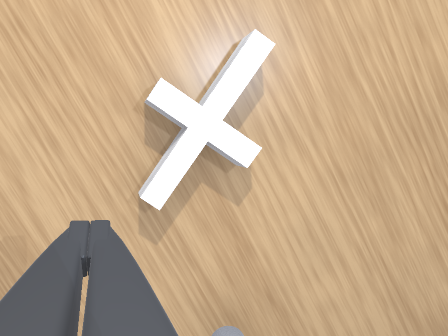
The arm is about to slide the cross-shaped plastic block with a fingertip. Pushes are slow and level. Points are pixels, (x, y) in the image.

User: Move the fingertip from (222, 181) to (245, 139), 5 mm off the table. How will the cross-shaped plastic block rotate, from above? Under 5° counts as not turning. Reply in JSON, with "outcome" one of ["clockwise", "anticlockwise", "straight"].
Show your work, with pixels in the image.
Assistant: In the image, it goes mostly up.
The center of mass is at (201, 124).
The push's line passes right of the center of mass.
Pushing up, right of the center of mass, turns it counterclockwise.
Answer: {"outcome": "anticlockwise"}
